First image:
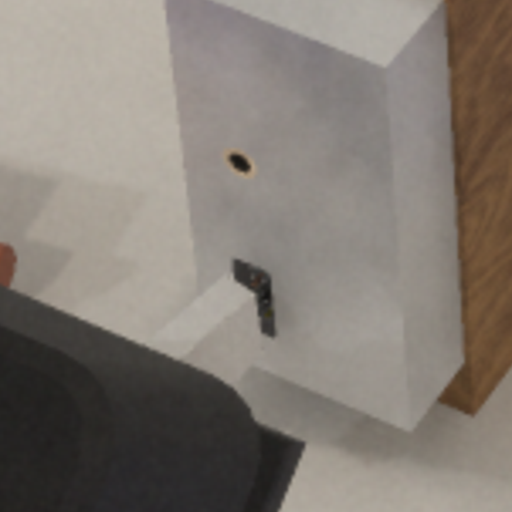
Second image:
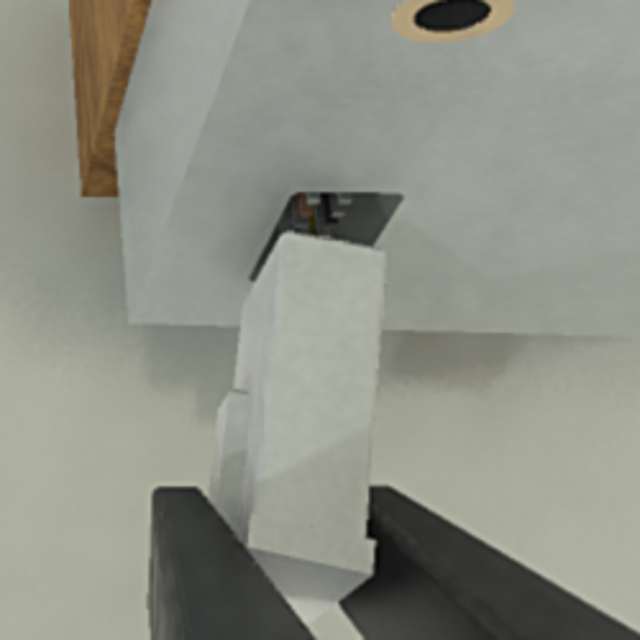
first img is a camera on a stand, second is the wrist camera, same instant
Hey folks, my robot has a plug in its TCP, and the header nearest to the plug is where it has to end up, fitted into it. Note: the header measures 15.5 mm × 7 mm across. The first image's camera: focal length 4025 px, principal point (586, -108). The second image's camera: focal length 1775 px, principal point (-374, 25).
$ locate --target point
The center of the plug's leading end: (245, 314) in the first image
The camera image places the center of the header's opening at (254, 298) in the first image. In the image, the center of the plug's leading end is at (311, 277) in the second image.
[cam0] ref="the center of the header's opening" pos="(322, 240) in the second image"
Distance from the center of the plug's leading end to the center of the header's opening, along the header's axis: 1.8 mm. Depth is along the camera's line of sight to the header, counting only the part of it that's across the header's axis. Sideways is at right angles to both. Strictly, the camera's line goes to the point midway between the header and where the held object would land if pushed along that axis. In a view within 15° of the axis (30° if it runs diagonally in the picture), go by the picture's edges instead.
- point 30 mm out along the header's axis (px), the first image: (144, 430)
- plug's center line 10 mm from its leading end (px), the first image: (200, 354)
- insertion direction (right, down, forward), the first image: [0.49, -0.59, 0.64]
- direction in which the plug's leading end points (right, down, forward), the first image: [0.64, -0.56, 0.53]
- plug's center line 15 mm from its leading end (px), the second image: (290, 495)
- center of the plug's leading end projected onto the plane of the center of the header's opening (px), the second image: (307, 252)
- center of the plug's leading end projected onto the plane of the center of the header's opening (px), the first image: (252, 306)
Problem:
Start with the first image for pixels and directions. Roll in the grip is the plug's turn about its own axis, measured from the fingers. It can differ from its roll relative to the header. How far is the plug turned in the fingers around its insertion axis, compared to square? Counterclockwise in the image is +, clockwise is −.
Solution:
6°
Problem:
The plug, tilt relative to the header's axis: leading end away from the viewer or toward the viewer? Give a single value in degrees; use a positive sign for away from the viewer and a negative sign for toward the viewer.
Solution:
-8
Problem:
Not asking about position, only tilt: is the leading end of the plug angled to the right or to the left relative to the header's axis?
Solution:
right
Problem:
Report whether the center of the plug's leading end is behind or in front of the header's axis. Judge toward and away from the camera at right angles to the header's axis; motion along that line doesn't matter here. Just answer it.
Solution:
behind
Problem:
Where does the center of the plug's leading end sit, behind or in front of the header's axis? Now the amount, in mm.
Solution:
2 mm behind
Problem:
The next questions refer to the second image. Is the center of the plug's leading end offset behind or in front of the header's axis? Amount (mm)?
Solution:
2 mm behind
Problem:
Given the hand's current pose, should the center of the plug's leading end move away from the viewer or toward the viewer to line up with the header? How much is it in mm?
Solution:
2 mm toward
